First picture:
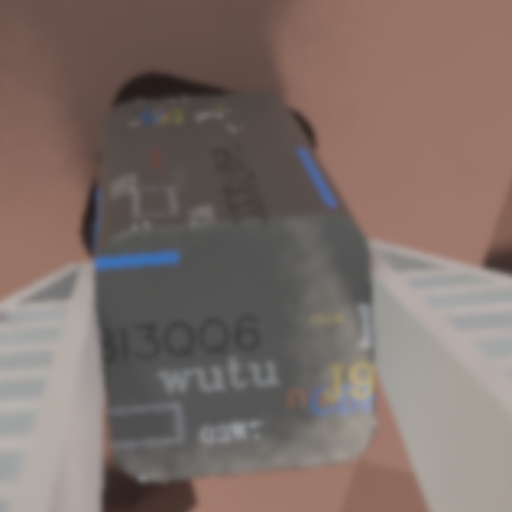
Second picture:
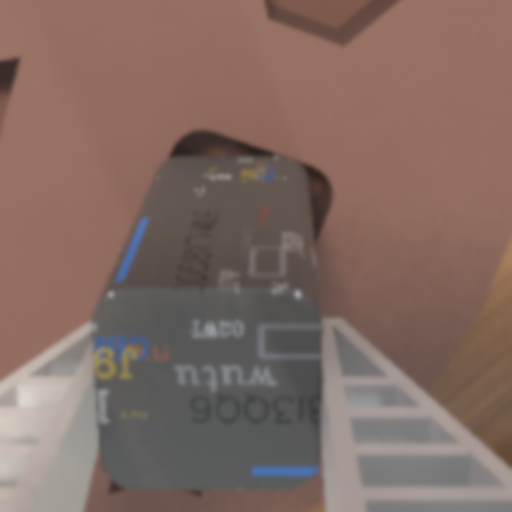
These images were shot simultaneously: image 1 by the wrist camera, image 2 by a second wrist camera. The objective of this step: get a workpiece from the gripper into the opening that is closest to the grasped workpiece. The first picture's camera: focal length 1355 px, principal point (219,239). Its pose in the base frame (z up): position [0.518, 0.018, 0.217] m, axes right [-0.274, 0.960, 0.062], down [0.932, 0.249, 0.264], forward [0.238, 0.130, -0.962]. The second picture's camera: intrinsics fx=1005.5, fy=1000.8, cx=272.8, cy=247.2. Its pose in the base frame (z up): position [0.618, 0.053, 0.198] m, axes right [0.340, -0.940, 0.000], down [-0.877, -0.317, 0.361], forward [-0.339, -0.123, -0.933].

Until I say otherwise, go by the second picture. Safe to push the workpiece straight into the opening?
Not yet. Roll the workpiece 19.9° clockwise, as seen from its back end. Then slide it straight in.
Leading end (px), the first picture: (201,188)
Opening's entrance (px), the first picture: (198,188)
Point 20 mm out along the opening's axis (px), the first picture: (205,224)
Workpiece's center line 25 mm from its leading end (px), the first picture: (213,240)
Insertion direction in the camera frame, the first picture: [-0.06, -0.26, 0.96]
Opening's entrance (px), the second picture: (234,224)
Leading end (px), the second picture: (231,229)
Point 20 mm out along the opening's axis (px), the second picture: (230,266)
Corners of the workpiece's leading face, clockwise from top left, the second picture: (153,156), (308,156), (306,299), (159,299)
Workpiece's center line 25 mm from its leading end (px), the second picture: (224,280)
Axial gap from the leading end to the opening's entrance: 1.7 mm
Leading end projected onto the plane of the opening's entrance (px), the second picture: (232,226)
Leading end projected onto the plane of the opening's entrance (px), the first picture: (201,185)
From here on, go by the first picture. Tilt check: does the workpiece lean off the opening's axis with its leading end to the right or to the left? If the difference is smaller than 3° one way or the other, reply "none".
none
